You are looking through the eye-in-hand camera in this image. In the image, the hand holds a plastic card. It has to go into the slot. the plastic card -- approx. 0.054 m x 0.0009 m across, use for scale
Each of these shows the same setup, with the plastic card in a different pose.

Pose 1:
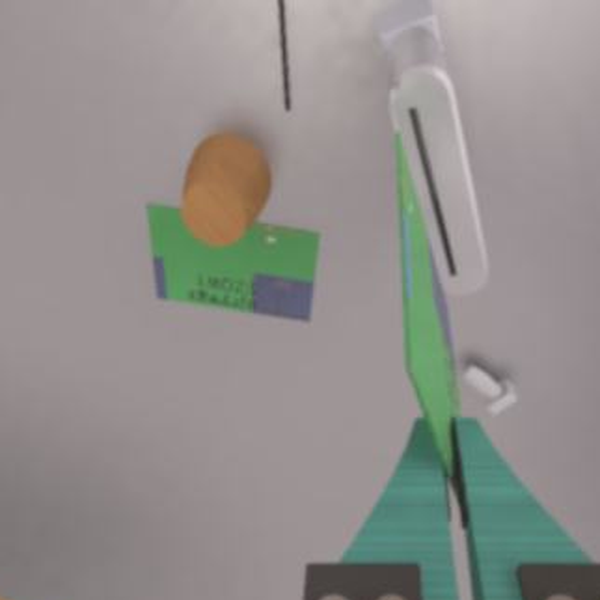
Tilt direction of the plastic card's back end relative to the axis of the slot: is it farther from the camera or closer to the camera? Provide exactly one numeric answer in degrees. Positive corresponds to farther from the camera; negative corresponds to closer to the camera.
3
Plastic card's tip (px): (424, 230)

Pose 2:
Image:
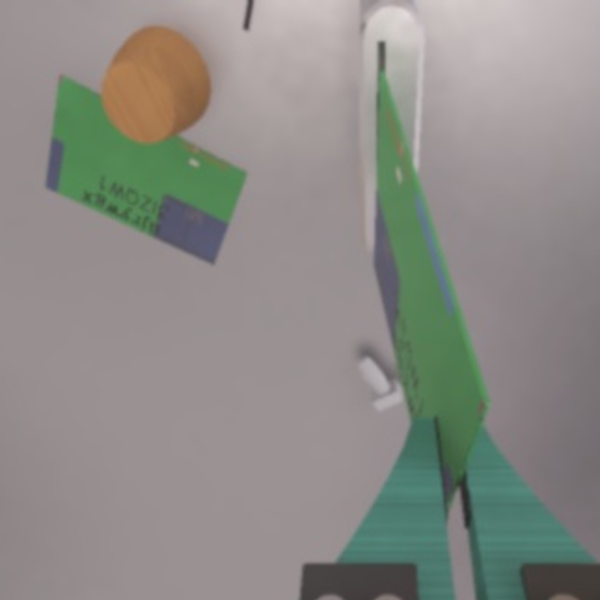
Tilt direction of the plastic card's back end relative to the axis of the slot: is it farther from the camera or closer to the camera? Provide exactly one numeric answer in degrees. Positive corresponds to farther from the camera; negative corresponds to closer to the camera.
18
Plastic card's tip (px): (377, 183)

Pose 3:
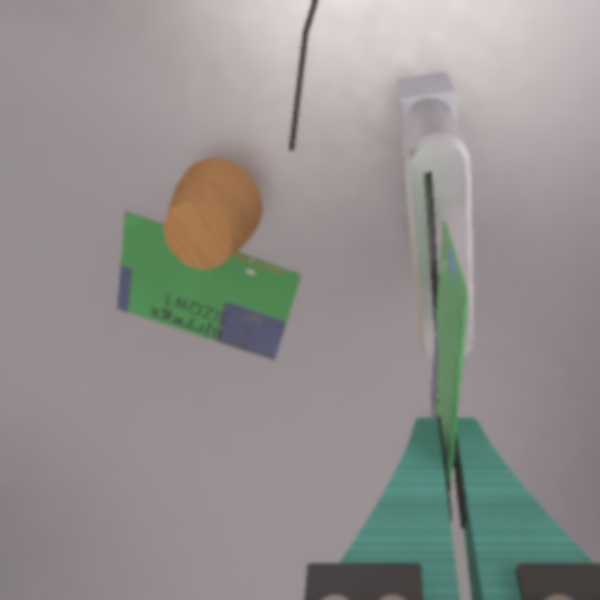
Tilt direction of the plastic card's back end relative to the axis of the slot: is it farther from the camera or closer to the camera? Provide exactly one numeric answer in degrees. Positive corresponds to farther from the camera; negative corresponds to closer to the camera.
-13
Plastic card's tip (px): (437, 314)

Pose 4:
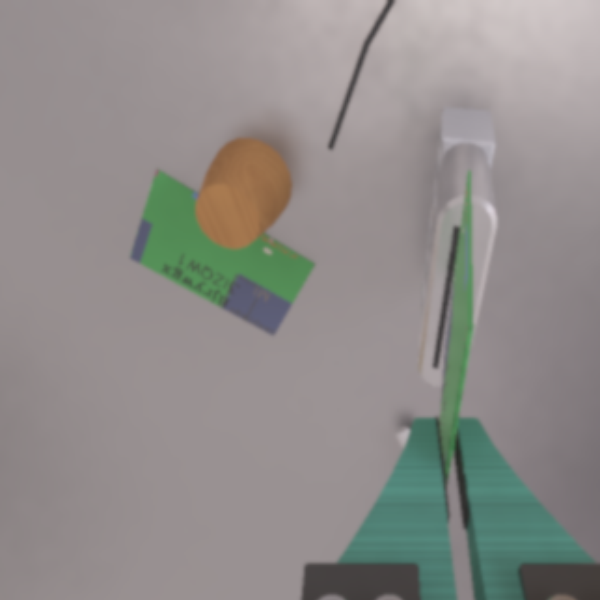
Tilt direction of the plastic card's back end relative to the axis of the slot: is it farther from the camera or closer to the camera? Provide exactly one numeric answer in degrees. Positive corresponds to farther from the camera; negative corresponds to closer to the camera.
-5
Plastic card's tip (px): (456, 269)

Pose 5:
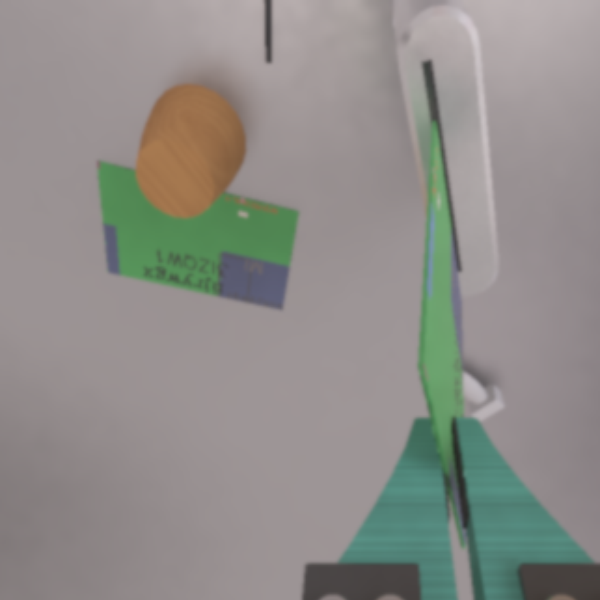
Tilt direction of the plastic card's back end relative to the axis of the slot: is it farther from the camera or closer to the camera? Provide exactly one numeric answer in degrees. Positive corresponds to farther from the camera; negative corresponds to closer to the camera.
2
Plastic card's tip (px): (449, 224)

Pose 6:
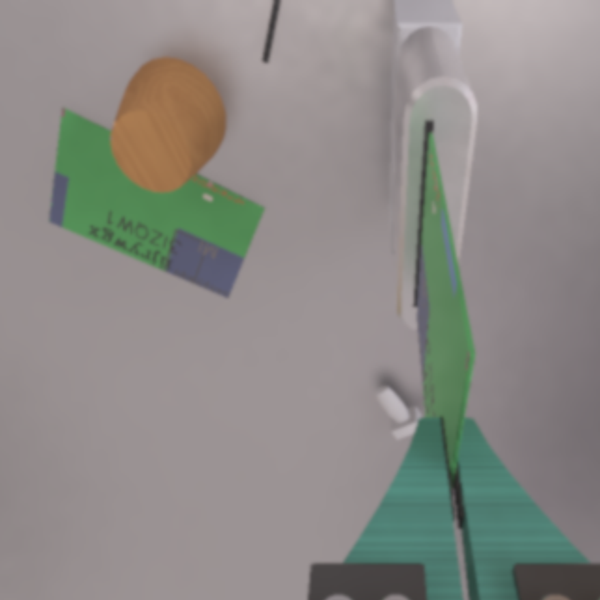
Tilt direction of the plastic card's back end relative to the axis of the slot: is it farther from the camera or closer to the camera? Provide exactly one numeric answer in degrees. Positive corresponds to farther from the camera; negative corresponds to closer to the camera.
0
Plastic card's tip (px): (423, 237)

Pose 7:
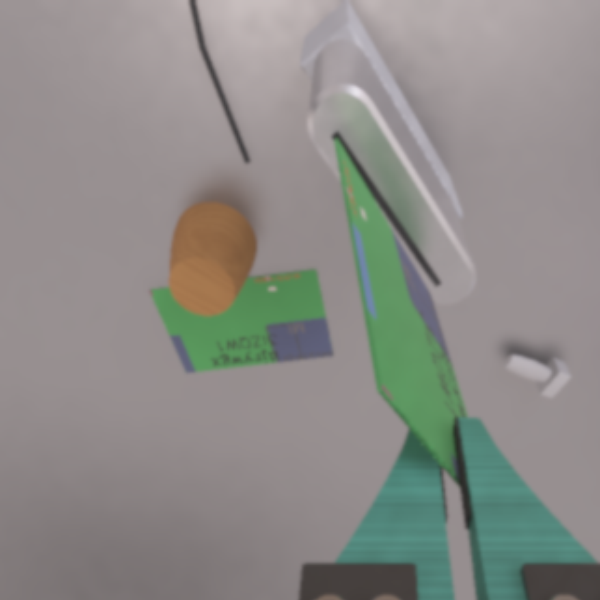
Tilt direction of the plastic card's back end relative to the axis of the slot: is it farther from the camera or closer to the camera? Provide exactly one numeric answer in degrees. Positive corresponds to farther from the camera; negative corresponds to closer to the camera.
5
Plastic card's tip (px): (388, 225)
